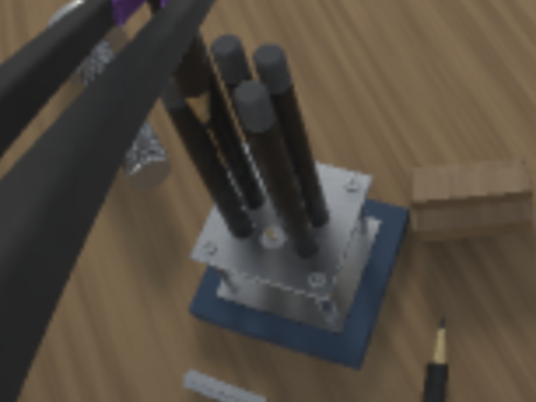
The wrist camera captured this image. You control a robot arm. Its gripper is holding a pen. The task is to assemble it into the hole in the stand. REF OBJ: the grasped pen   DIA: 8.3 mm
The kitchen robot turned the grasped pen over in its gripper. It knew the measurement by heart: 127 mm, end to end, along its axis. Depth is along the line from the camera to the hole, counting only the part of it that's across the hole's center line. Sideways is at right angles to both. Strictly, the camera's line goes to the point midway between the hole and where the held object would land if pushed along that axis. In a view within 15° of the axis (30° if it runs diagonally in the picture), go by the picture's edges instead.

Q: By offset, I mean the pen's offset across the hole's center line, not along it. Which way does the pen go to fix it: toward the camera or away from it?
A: Away from the camera, 5.7 mm.
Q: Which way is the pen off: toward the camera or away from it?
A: Toward the camera, 5.7 mm.
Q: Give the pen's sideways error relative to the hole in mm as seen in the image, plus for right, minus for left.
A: -4.1 mm
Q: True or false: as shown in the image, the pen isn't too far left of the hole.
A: False
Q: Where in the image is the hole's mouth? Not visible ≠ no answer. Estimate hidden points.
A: [273, 237]
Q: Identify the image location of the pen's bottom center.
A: [207, 127]
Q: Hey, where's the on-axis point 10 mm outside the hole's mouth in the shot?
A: [267, 224]
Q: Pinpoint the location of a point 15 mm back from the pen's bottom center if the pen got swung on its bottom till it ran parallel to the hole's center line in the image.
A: [192, 93]
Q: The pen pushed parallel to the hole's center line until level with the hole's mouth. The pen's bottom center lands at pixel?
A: [268, 255]
